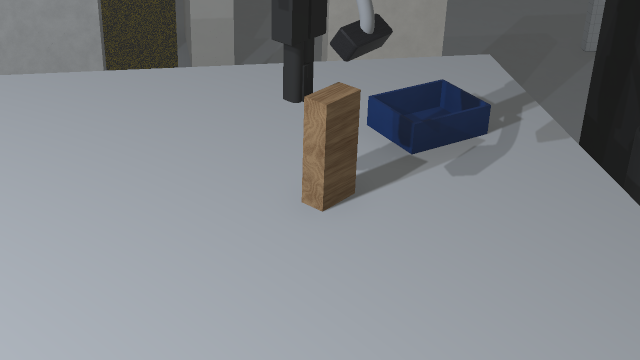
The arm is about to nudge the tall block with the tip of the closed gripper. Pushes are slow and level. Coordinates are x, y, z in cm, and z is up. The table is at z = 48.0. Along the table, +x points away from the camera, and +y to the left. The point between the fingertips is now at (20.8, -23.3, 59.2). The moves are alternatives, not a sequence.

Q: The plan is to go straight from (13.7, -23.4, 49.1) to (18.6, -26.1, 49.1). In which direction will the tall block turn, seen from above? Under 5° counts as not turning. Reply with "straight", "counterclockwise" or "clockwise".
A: straight

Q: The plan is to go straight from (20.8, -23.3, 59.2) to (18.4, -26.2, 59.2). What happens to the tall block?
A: It starts to tip over.

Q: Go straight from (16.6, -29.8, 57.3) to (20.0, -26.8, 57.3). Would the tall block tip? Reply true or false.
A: true

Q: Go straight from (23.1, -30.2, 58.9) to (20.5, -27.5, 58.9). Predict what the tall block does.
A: It starts to tip over.

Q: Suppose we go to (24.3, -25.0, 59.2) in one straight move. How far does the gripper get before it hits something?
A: All the way

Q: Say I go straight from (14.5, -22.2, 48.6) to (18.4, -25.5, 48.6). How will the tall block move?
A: It slides along with almost no turn.
